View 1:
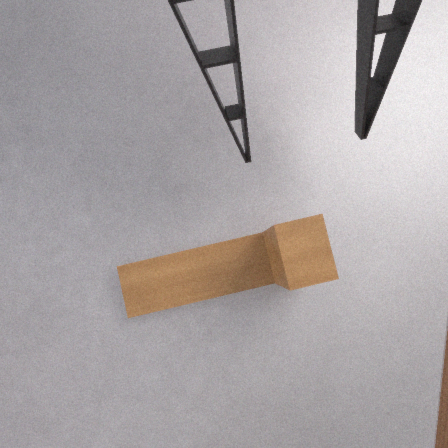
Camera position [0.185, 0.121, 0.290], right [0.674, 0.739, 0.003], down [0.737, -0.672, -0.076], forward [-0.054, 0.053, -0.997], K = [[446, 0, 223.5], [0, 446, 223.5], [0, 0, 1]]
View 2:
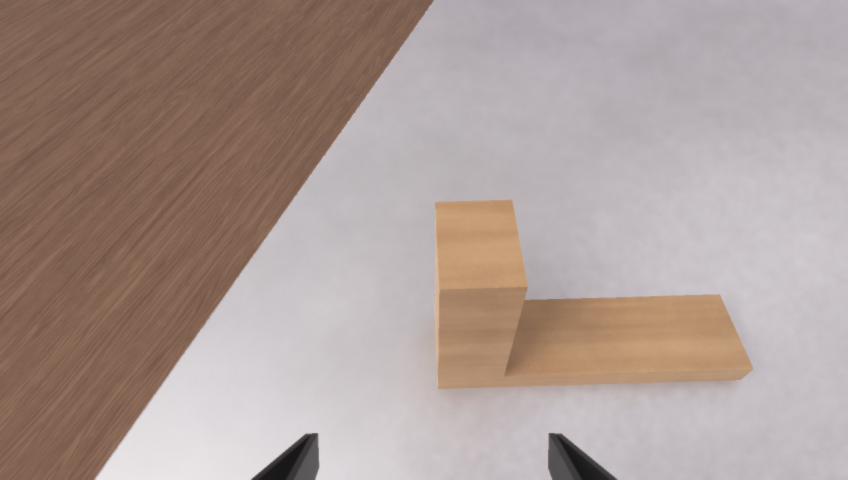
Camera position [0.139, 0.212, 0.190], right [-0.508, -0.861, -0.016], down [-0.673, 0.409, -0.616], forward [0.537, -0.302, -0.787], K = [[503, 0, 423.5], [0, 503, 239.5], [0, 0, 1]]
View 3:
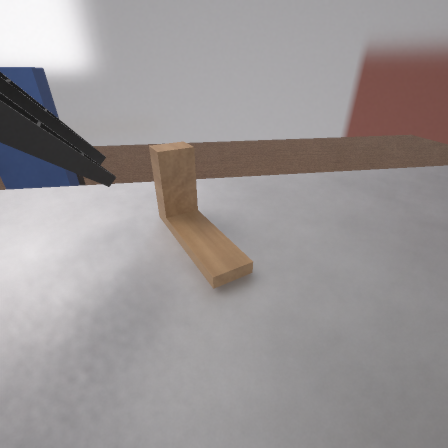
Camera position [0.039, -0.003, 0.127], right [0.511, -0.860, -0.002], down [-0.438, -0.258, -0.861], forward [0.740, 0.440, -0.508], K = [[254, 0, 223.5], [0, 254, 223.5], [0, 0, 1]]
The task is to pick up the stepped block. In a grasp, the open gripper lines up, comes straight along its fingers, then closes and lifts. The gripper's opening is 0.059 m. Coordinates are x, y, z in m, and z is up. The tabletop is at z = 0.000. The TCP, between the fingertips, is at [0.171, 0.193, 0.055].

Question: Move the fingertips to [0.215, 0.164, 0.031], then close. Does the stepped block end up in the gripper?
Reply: Yes

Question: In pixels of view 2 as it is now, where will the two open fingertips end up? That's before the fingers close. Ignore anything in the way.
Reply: [355, 316] and [520, 316]

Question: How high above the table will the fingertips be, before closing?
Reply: 0.031 m

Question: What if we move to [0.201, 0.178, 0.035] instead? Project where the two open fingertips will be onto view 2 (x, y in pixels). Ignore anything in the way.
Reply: [334, 359] and [513, 358]

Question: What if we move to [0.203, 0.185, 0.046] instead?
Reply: [305, 353] and [495, 353]

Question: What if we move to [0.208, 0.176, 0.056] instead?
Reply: [321, 312] and [514, 311]
